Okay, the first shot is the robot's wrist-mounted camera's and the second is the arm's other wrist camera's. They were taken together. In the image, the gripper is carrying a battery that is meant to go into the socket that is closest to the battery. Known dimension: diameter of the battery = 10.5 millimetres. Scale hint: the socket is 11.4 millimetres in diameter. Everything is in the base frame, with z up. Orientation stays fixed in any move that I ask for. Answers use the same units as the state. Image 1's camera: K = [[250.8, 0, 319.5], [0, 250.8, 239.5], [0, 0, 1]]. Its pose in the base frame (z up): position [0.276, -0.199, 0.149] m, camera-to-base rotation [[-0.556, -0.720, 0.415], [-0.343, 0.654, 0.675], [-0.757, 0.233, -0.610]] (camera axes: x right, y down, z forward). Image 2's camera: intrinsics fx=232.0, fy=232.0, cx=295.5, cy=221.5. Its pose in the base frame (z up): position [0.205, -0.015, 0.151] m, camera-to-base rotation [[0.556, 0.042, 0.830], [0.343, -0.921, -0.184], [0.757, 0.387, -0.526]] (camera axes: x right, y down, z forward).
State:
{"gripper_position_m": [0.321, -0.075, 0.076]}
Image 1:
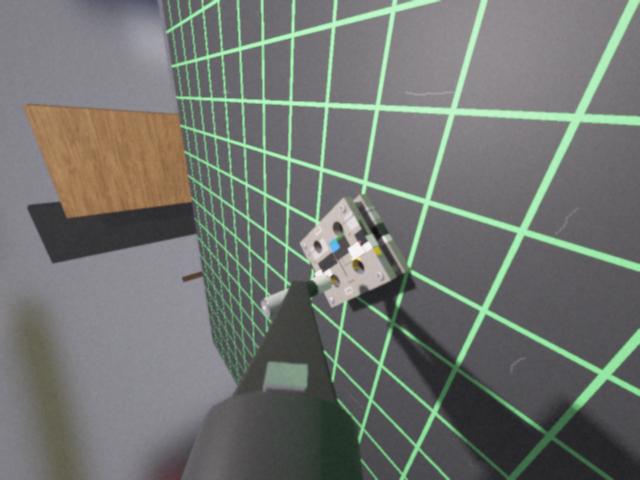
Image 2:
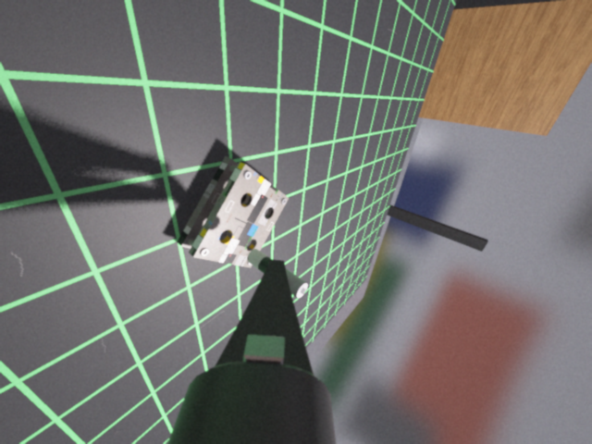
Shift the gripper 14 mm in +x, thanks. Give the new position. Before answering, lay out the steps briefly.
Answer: Now at [0.321, -0.075, 0.076]
Move by [0.014, 0.000, 0.000]
x: 0.321 + 0.014 = 0.335
y: -0.075 + 0.000 = -0.075
z: 0.076 + 0.000 = 0.076
Answer: [0.335, -0.075, 0.076]
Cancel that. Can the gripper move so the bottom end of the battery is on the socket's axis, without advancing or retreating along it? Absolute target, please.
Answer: [0.321, -0.075, 0.076]
